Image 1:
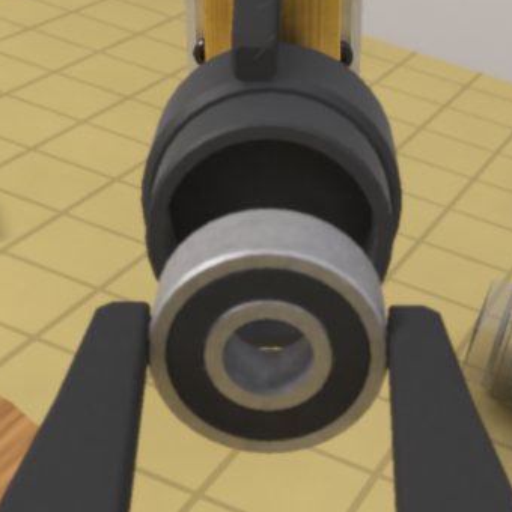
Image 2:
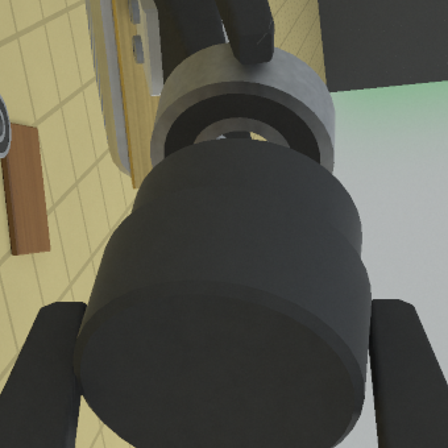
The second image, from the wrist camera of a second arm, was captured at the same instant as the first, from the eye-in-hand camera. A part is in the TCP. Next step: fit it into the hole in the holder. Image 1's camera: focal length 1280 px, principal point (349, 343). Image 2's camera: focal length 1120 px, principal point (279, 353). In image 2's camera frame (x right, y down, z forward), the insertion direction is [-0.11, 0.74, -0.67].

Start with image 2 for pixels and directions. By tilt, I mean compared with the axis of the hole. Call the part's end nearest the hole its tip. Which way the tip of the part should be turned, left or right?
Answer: It should be turned to the left.

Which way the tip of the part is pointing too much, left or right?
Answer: It points too much to the right.

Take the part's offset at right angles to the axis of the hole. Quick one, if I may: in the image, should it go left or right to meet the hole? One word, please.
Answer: right

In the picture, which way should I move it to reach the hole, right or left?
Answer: right
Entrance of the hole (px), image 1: (269, 241)
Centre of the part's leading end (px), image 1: (270, 312)
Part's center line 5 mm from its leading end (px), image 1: (269, 339)
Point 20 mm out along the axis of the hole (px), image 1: (263, 332)
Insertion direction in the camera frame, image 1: [-0.03, -0.48, 0.88]
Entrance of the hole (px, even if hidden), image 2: (247, 229)
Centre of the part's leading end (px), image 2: (242, 159)
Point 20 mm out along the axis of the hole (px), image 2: (267, 122)
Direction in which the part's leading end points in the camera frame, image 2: [-0.05, 0.74, -0.67]
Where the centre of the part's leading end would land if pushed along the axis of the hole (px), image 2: (228, 225)
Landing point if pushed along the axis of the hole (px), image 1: (273, 260)
